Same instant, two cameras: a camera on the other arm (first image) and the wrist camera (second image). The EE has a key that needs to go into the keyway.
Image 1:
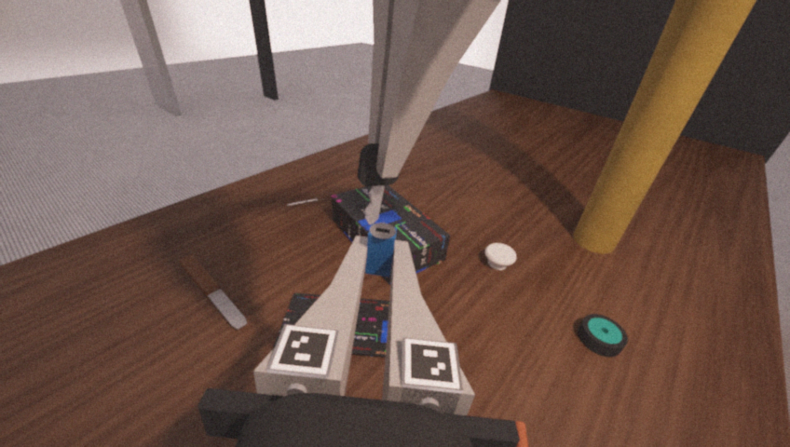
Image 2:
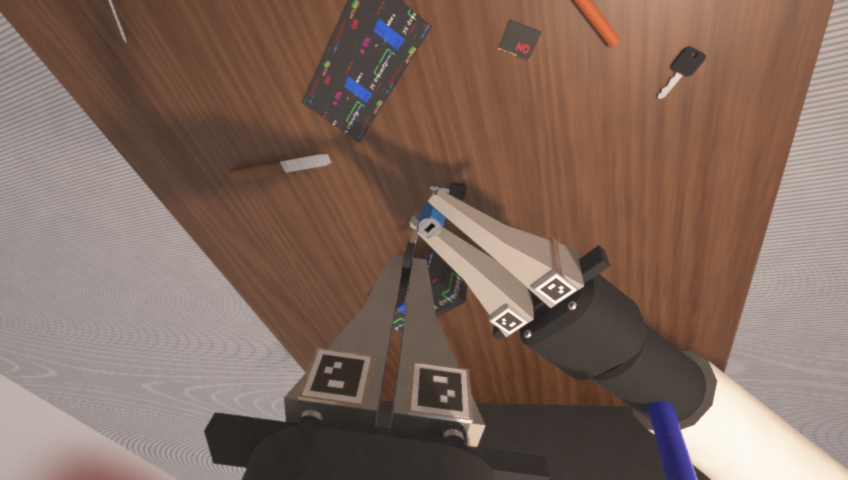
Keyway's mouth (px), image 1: (382,230)
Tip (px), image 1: (370,222)
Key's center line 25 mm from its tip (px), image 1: (377,178)
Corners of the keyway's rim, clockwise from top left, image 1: (376,227), (390,229), (389,233), (375,231)
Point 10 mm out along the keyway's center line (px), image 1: (384,213)
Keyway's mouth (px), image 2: (429,227)
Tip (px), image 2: (415,231)
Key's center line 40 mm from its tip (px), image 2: (404,276)
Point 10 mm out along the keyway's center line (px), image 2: (427,238)
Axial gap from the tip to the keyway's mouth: 0.4 mm
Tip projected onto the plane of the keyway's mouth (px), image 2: (416,230)
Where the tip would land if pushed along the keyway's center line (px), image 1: (369,223)
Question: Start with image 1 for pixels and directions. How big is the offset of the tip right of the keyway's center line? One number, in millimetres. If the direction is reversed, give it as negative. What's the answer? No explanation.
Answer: -6.6
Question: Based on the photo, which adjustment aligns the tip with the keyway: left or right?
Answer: Right
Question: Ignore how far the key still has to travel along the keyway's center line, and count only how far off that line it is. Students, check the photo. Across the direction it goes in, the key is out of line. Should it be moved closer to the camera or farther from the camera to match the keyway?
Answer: Closer
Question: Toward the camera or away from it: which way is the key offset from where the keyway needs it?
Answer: Away
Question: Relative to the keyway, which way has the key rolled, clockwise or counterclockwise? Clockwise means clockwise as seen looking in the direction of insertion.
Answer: Counterclockwise
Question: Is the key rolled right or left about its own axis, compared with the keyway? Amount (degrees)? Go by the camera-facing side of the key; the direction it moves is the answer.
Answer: Right, 31°
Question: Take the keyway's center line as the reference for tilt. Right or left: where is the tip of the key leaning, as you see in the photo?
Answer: left
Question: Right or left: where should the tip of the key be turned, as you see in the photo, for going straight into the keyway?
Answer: right
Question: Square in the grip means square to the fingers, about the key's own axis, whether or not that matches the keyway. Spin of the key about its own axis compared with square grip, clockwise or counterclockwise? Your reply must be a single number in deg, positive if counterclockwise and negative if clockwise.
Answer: 0
